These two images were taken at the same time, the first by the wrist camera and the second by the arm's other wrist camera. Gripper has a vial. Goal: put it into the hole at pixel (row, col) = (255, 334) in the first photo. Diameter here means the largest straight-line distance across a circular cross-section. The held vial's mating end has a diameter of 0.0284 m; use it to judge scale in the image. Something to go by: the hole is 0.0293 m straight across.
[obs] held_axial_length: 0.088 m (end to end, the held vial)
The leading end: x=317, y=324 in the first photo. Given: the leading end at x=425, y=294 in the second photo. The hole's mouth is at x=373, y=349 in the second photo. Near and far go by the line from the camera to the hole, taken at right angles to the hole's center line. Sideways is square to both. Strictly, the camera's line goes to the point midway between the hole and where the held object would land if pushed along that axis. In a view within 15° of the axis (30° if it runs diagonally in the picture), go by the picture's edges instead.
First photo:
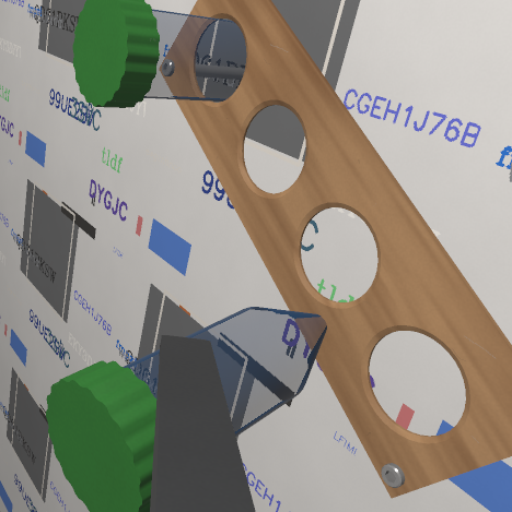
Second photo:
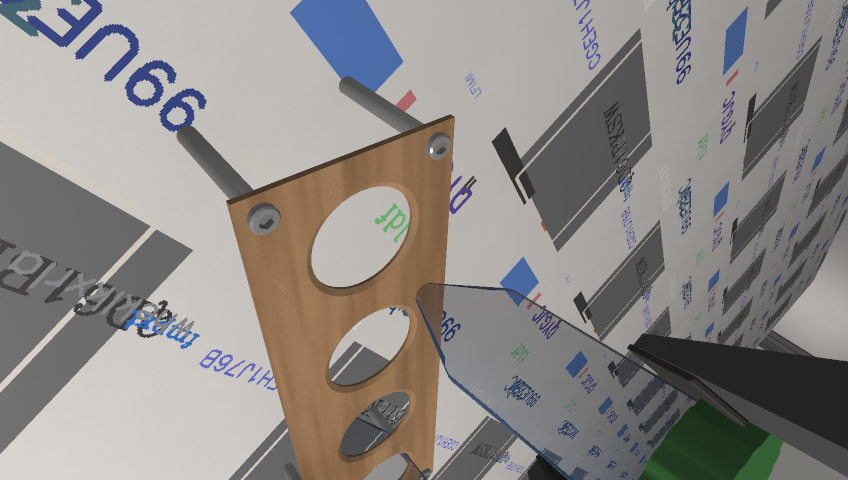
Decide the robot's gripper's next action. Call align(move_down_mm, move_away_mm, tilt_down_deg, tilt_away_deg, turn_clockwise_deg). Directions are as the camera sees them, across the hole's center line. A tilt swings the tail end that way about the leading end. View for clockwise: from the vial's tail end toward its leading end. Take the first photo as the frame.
align(-19.7, -10.9, -10, 4, 0)
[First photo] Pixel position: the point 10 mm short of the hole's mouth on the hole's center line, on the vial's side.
x=311, y=259
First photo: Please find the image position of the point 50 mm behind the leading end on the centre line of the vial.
x=207, y=387
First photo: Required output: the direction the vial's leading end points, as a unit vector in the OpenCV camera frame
[0.75, -0.25, 0.61]
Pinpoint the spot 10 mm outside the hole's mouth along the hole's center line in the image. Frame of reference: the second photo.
x=393, y=372
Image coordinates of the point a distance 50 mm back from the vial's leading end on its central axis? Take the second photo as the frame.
x=562, y=392
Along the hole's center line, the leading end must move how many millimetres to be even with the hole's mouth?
2.3 mm
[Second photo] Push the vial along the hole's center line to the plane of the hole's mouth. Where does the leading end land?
x=420, y=289
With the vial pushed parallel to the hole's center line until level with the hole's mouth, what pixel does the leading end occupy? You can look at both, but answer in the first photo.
x=321, y=323
